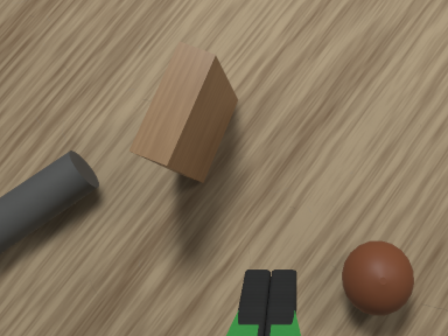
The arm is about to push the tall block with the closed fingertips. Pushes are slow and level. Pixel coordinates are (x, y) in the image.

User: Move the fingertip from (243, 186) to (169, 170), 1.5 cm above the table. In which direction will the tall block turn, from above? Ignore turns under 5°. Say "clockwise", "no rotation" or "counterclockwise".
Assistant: clockwise
